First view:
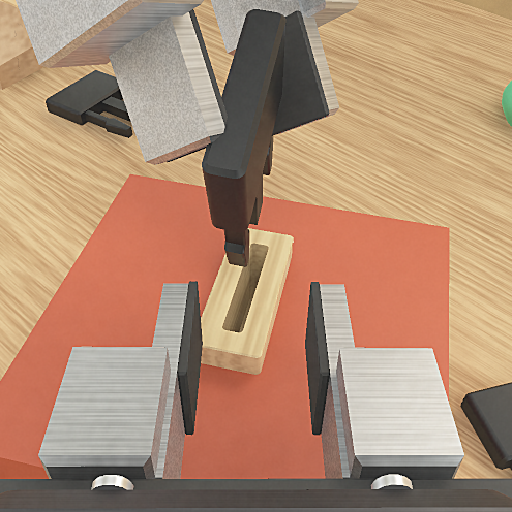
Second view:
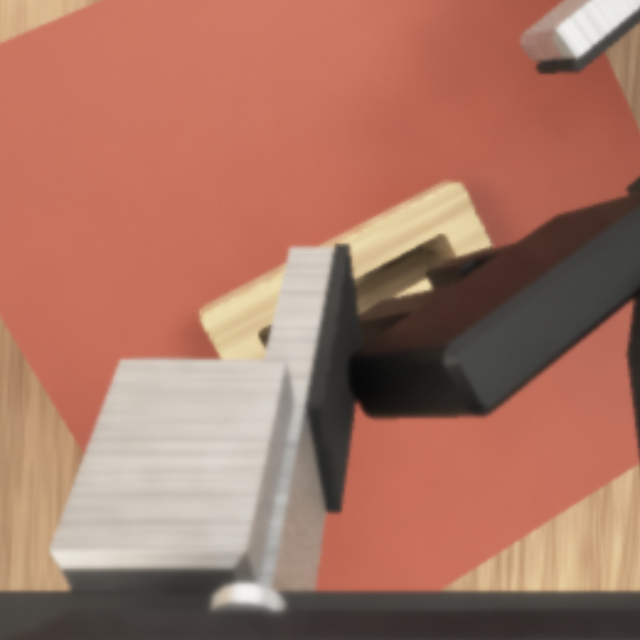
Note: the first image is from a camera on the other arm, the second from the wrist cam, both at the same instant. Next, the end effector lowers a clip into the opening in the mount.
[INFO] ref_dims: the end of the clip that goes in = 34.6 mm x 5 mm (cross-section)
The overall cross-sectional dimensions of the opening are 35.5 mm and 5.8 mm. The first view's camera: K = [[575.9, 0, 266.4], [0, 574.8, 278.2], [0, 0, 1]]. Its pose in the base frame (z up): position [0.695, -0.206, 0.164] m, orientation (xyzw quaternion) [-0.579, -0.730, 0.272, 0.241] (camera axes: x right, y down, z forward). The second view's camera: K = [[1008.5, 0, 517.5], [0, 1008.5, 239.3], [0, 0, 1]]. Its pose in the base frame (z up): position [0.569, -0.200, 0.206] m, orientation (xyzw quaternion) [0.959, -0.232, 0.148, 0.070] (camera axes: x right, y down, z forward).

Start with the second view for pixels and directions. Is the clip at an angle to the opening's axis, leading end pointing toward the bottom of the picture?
yes

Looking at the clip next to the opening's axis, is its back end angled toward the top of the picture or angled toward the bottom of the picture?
up

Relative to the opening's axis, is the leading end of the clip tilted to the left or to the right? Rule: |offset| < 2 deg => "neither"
left

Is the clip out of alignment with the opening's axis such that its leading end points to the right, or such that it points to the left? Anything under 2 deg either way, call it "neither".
left

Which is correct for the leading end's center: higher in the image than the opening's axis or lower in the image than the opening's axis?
lower

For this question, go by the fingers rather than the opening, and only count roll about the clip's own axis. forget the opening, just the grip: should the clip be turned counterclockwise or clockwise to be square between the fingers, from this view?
clockwise

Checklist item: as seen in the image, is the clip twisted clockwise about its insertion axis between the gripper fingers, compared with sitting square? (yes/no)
No

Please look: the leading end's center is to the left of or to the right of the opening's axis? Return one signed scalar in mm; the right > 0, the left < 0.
-2.9

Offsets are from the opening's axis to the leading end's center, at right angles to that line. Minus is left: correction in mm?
2.9 mm

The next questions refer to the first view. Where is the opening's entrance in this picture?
(247, 284)

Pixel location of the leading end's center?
(250, 212)

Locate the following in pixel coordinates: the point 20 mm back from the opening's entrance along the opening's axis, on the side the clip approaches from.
(247, 235)

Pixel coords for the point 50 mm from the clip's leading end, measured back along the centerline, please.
(246, 85)

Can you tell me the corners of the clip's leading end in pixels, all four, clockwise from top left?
(254, 162), (272, 165), (246, 267), (227, 263)

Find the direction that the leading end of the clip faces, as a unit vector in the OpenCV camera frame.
[-0.01, 0.36, 0.93]

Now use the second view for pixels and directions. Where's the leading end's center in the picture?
(370, 327)

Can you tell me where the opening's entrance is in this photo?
(360, 295)

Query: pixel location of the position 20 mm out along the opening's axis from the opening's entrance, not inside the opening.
(383, 311)

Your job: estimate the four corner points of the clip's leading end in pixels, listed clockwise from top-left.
(272, 370), (440, 261), (455, 289), (291, 402)

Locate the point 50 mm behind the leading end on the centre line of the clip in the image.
(592, 287)

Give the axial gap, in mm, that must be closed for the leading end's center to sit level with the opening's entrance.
25.1 mm

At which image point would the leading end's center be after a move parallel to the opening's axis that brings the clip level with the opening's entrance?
(343, 305)

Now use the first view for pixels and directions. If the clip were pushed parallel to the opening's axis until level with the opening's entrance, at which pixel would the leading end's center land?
(249, 276)

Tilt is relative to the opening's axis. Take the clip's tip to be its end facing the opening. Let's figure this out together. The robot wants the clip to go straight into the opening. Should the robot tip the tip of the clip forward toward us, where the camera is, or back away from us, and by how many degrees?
Forward toward us, 21 degrees.

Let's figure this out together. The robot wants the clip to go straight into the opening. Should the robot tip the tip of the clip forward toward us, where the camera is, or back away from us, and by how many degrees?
Forward toward us, 21 degrees.
